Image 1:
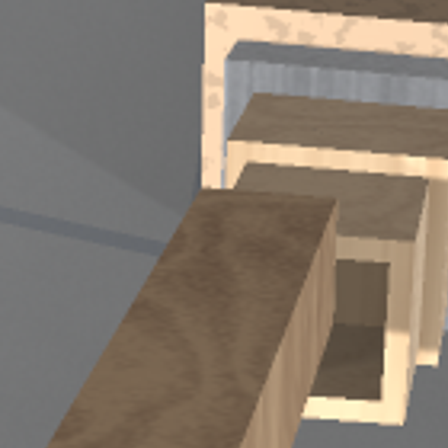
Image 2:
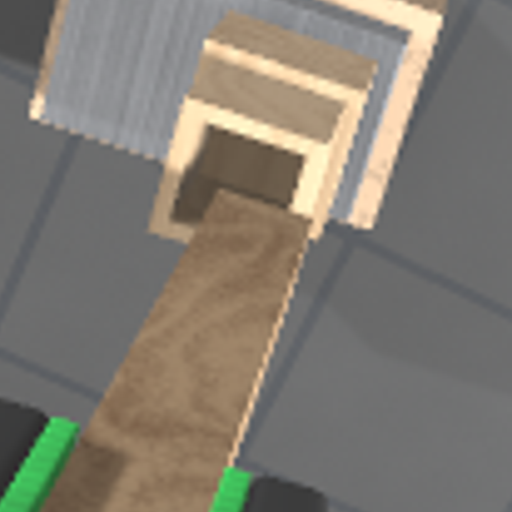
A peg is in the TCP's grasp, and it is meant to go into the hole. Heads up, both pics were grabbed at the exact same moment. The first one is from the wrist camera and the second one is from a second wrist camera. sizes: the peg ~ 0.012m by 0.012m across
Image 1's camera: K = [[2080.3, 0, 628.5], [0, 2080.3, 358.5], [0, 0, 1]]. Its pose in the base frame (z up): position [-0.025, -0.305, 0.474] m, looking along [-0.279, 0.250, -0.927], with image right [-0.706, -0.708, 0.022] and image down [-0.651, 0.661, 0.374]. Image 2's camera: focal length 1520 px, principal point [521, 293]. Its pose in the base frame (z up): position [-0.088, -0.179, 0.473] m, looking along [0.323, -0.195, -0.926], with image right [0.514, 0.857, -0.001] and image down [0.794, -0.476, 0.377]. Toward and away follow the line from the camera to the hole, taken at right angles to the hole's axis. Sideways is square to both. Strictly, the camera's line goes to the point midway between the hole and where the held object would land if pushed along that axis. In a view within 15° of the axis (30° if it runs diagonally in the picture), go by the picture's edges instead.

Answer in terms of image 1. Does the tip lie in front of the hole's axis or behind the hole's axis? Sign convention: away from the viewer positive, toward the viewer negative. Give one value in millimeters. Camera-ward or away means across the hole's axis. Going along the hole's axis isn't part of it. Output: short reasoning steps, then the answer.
Image 1: tip at [268, 256], hole at [310, 327]
Image 2: tip at [254, 247], hole at [237, 188]
Let g be the gap along the axis, d the offset away from image 1's camera, and s the offset to the right in image 1
s ≈ -5.8 mm
In image 1 it looks -4.9 mm out along the axis: 0.38 g + 0.92 d + 0.04 s = -4.9
In image 2 it looks 5.4 mm out along the axis: 0.36 g - 0.93 d - 0.09 s = 5.4
Solving: g = 0.2 mm, d = -5.2 mm
Answer: -5.2
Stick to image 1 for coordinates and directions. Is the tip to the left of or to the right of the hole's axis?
left
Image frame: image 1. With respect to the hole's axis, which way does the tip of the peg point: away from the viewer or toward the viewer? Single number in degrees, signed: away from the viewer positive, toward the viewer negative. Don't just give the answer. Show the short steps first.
Tip at [268, 256]
30 mm back along its center line: [209, 385]
If it were straight, that would be at [214, 384]
The difference has a component of 2.6 px away from the viewer
At about 11.89 px/mm, that's 2.6 / 11.89 = 0.2 mm
Its back end leans asin(0.2 / 30) = 0° that way
Answer: 0
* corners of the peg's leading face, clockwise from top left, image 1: [201, 187], [337, 197], [333, 323], [200, 313]
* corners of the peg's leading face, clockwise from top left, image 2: [219, 188], [314, 218], [287, 304], [194, 275]
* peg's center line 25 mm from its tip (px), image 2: [219, 327]
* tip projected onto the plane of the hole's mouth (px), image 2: [254, 246]
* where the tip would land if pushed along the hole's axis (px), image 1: [268, 255]
